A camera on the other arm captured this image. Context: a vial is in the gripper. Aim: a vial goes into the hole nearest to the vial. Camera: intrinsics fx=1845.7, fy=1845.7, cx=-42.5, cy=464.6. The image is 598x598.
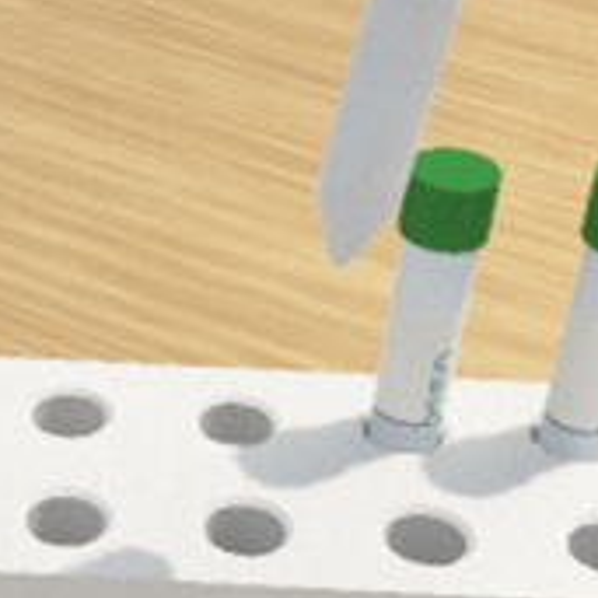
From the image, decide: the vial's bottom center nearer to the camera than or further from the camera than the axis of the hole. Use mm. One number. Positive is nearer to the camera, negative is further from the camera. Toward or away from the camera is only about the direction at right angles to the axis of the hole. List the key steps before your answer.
Bottom at (339, 261), hole at (245, 525)
Gap along the axis ≈ 41.4 mm
Pushed straight in, it lands at (298, 518)
Its miss has a component of 14.3 px further from the camera
Scale that way ≈ 4.52 px/mm
Offset = 14.3 / 4.52 = 3.2 mm
So: -3.2
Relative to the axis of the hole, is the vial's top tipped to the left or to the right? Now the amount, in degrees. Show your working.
Bottom at (339, 261)
30 mm back along its center line: (403, 39)
If it were straight, that would be at (375, 36)
The difference has a component of 28.2 px to the right
At about 8.91 px/mm, that's 28.2 / 8.91 = 3.2 mm
Its top leans asin(3.2 / 30) = 6° that way, so its bottom points to the left
So: right, 6°
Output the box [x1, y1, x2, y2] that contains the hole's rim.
[203, 499, 286, 552]
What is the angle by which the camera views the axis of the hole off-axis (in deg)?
51°
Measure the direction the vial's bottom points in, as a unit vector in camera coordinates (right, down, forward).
[-0.12, 0.78, 0.62]
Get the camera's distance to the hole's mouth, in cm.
25.7 cm
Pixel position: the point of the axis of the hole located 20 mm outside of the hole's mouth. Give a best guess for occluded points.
(261, 407)
